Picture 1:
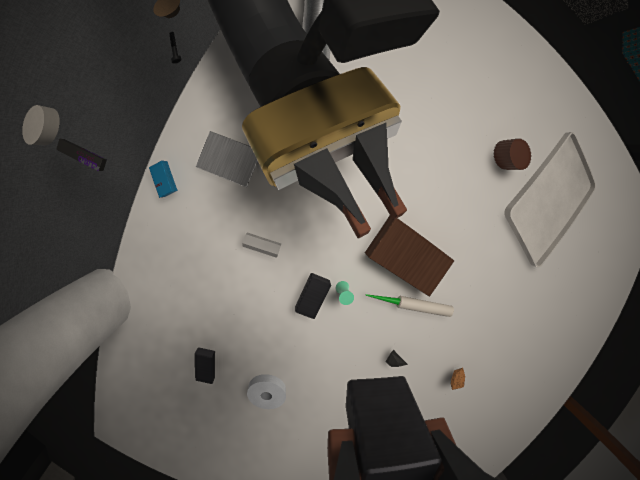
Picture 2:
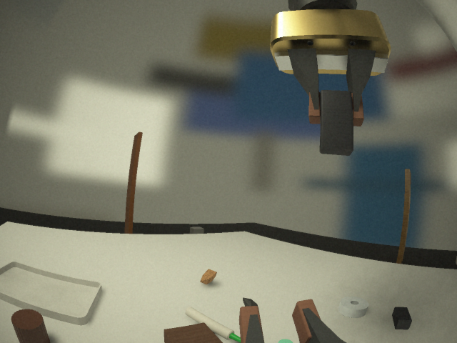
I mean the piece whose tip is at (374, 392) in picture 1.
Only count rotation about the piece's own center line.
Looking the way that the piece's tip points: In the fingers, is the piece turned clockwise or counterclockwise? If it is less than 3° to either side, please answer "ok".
ok
